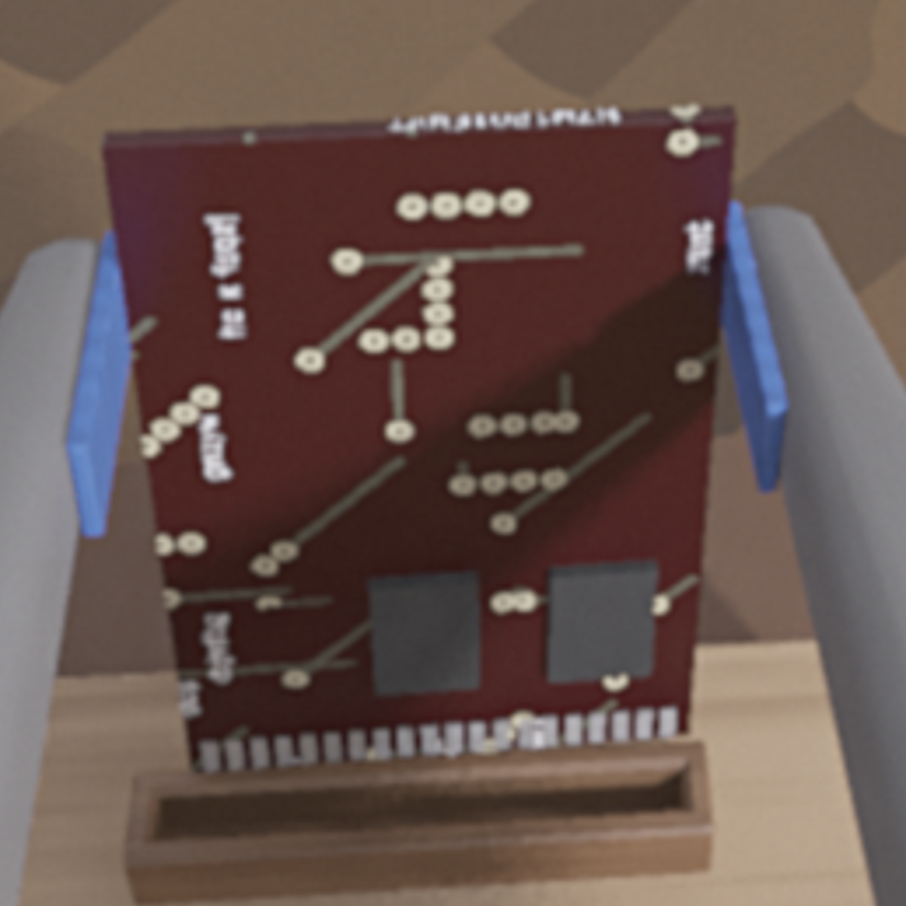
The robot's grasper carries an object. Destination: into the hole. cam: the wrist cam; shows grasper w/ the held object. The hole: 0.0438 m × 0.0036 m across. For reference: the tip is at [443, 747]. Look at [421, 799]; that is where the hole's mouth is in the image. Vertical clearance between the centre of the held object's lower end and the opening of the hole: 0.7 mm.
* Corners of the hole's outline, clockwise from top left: [157, 793], [682, 763], [686, 805], [151, 836]
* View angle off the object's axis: 35°
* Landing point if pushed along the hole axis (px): [443, 751]
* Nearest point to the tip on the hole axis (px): [421, 795]
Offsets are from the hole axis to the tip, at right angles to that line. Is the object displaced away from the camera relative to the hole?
Yes
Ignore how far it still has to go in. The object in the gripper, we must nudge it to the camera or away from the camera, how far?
To the camera, 3.8 mm.
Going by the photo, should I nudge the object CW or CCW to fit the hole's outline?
Nudge it 2° CW.
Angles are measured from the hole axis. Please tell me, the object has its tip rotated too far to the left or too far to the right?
Too far to the left.
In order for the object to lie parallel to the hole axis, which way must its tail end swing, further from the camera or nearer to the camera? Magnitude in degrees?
Nearer, 5°
